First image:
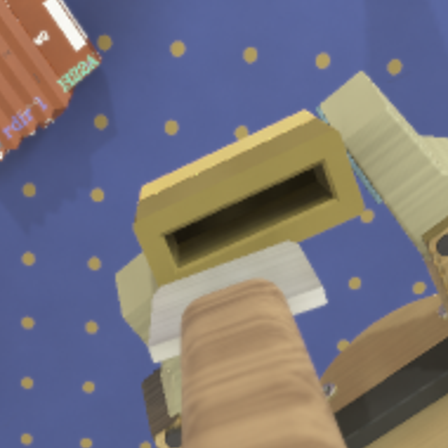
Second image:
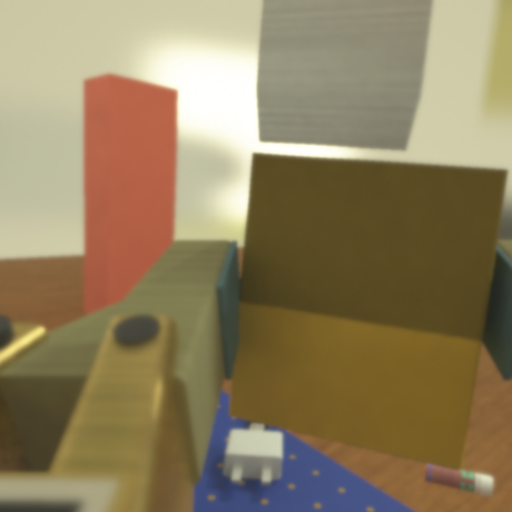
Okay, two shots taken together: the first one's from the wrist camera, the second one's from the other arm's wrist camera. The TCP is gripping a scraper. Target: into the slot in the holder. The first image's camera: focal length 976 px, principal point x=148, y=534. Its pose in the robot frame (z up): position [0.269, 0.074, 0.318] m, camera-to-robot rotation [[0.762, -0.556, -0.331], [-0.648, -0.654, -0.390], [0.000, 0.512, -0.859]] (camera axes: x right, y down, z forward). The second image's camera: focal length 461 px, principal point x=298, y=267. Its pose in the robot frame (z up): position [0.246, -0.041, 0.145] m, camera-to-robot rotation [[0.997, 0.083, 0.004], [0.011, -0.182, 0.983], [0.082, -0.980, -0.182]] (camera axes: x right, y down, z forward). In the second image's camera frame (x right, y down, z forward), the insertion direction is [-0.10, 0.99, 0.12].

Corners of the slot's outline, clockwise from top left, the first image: x=163, y=236, x=322, y=163, x=334, y=198, x=177, y=269
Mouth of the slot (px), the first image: x=248, y=218
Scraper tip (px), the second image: x=328, y=146
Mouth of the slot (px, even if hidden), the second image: x=376, y=165
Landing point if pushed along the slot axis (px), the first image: x=224, y=264
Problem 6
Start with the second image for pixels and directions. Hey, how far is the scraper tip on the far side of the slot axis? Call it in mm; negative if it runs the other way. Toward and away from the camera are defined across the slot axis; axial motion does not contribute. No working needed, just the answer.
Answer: -4.3
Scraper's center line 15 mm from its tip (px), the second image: x=340, y=41
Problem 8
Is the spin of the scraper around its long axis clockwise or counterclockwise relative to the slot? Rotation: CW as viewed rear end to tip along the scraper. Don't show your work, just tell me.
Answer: Clockwise
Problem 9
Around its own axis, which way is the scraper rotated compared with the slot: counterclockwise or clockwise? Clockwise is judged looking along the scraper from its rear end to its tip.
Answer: Clockwise
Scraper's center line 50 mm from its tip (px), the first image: x=242, y=353
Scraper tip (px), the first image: x=224, y=267
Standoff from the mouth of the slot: 1.8 mm
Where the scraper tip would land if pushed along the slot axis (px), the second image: x=327, y=158
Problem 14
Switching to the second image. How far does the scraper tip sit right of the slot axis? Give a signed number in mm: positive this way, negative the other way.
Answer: -7.5
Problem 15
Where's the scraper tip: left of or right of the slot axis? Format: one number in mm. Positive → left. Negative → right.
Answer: 7.5
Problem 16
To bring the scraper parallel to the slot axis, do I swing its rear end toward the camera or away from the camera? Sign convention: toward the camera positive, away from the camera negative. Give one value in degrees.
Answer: 0.0
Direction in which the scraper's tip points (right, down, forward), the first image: [0.03, -0.46, 0.89]
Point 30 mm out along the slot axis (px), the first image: x=261, y=254
